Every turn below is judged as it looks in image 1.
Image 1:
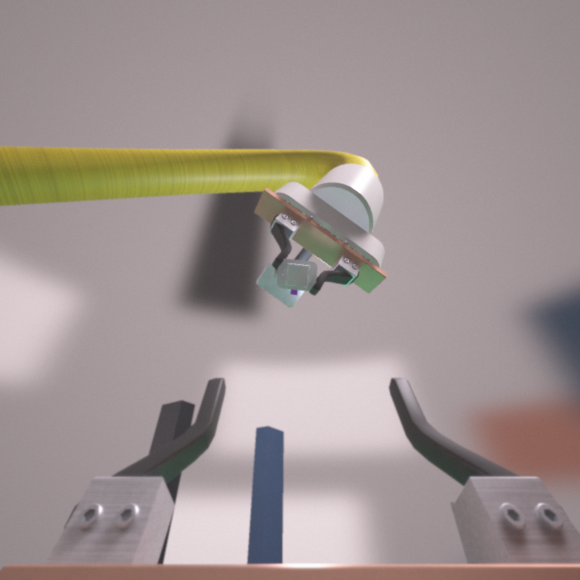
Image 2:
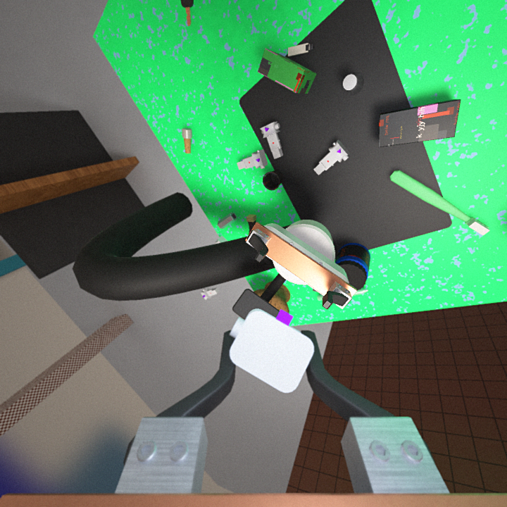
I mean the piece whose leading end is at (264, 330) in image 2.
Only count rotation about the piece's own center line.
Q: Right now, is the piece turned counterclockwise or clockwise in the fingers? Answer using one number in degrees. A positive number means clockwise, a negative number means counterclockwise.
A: -29
